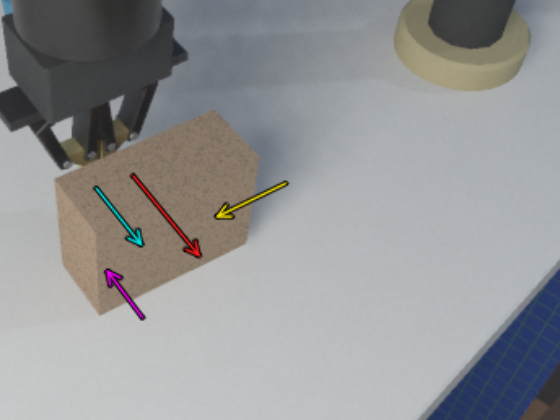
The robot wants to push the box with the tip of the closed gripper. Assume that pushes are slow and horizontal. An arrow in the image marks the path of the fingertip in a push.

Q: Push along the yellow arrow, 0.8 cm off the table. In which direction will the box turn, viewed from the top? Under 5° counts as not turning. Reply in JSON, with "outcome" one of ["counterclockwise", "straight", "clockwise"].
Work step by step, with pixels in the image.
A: The push goes from [286, 183] to [217, 216].
In the image, it goes mostly left.
The center of mass is at [156, 213]. Projected to the push's height, it's at [155, 245].
The push's line passes through the center of mass.
Pushing left, through the center of mass, slides it with almost no turn.
Answer: {"outcome": "straight"}
